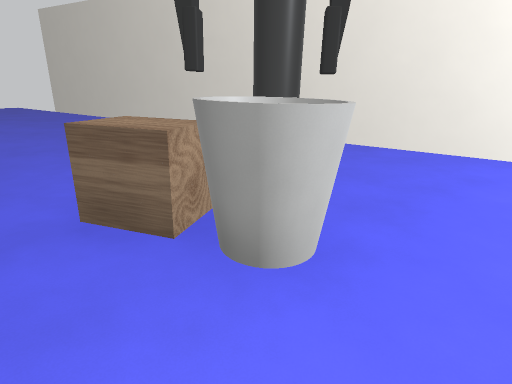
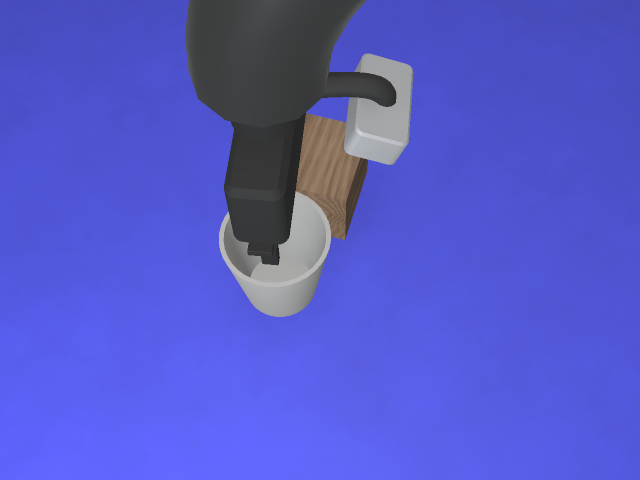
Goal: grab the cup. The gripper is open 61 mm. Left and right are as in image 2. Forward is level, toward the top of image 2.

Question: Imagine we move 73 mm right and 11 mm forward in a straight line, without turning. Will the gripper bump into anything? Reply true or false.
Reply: false
